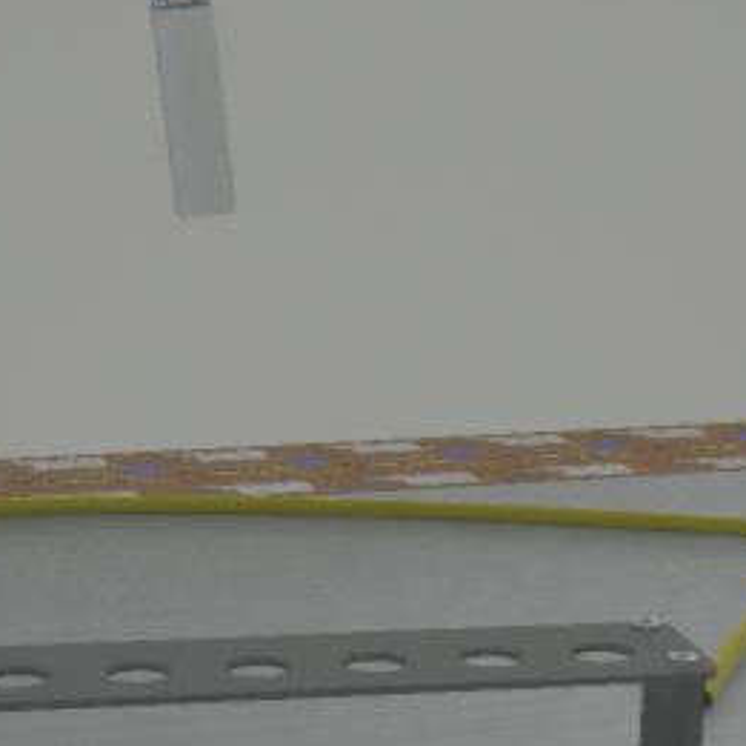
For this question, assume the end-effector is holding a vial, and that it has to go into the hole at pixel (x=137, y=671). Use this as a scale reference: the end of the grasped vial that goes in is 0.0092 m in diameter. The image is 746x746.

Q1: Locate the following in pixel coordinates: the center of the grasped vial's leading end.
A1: (207, 215)
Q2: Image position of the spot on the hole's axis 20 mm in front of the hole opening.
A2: (134, 553)
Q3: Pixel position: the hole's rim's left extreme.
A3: (105, 671)
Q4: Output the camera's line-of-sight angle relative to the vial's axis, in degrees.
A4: 90
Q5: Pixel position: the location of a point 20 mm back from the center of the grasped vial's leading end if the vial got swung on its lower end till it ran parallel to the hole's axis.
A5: (205, 78)
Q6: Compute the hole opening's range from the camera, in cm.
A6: 34.6 cm
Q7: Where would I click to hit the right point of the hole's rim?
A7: (169, 670)
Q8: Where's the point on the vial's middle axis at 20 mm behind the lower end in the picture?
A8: (190, 79)
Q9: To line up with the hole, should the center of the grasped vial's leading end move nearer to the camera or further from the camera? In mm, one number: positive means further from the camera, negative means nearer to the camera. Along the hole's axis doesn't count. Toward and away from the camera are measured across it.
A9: 8
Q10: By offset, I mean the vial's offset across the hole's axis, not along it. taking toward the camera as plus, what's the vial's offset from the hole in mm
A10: +8 mm
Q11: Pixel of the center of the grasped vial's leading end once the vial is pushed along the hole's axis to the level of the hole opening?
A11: (213, 684)
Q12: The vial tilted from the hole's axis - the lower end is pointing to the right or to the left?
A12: right
